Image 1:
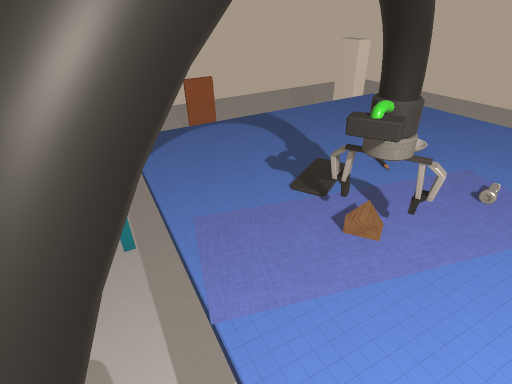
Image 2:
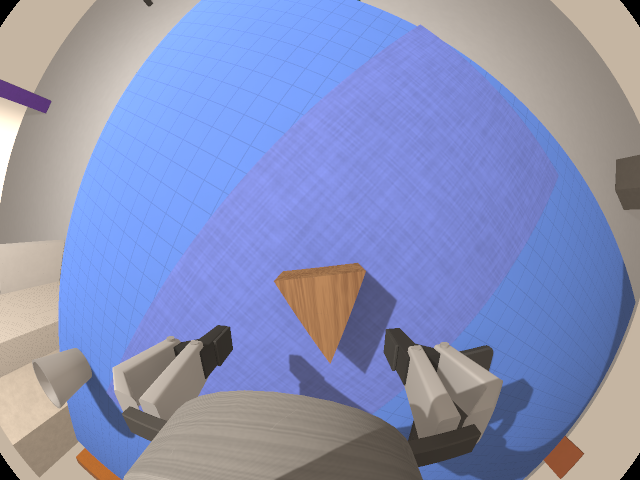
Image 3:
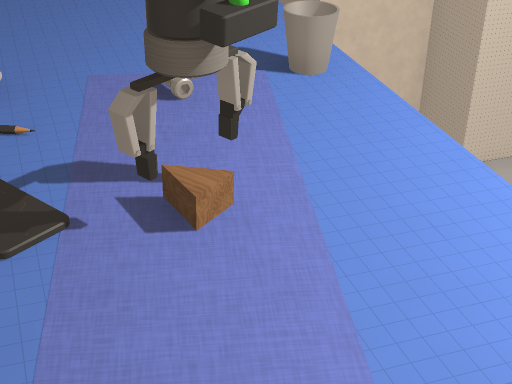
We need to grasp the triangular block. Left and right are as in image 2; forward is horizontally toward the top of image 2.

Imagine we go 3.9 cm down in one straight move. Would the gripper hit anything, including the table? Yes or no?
No
